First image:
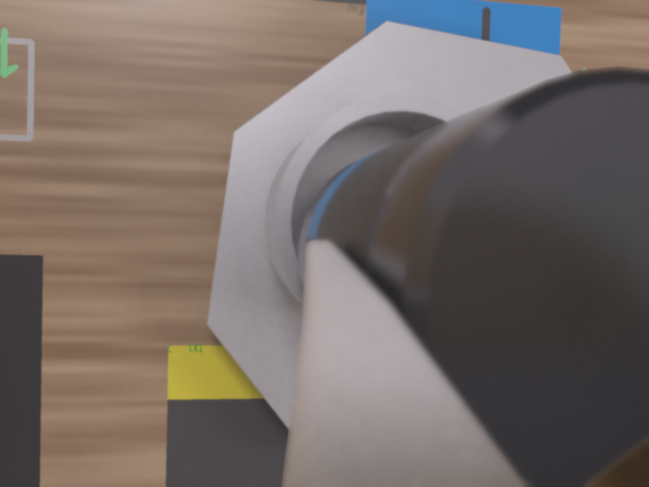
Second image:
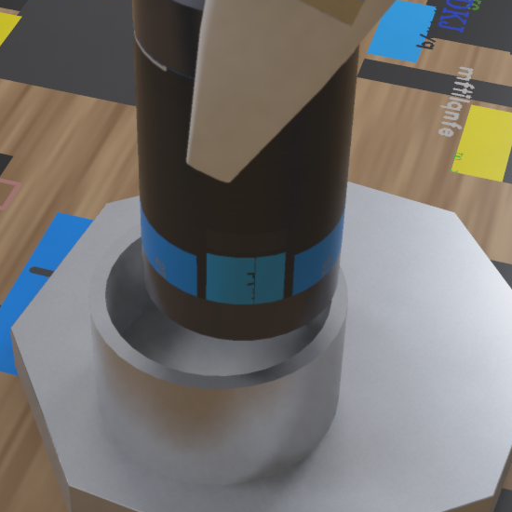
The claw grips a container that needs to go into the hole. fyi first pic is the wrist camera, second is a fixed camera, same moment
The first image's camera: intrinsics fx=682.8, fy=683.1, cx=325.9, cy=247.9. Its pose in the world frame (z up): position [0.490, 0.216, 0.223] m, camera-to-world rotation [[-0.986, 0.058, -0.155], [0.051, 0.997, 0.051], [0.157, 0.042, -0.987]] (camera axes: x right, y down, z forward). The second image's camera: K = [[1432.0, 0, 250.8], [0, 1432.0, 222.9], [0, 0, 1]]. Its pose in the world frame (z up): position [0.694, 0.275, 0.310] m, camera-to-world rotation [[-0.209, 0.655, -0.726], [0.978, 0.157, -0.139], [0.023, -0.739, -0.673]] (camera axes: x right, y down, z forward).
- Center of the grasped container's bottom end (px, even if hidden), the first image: (397, 252)
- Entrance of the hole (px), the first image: (402, 223)
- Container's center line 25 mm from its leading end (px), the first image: (429, 258)
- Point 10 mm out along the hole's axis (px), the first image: (413, 223)
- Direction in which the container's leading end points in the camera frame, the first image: [-0.16, -0.04, 0.99]
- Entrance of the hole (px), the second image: (218, 290)
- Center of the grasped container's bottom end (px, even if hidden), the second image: (240, 274)
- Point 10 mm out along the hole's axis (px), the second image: (219, 262)
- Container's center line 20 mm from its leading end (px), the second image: (242, 214)
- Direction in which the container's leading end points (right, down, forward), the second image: [-0.02, 0.74, 0.67]
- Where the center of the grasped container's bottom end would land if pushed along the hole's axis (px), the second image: (240, 308)
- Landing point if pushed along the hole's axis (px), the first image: (385, 250)
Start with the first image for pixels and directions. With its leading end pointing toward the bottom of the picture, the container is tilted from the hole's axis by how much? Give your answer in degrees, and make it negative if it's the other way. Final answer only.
0
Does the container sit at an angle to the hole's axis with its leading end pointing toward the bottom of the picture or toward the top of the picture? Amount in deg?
0°
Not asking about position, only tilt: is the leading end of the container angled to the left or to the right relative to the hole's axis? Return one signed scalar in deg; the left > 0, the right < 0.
0
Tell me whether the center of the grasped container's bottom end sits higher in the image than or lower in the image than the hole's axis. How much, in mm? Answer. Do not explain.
6.8 mm lower
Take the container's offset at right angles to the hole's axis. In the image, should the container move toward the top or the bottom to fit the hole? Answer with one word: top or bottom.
top
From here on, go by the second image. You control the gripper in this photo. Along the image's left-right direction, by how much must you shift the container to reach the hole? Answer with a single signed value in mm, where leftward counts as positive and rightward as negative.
+5.4 mm
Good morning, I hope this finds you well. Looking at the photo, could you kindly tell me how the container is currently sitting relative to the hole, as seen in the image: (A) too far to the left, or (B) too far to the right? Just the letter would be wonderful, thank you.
B
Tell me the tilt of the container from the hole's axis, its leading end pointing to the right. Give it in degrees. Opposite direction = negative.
0
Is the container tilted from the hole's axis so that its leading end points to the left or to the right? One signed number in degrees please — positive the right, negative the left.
0
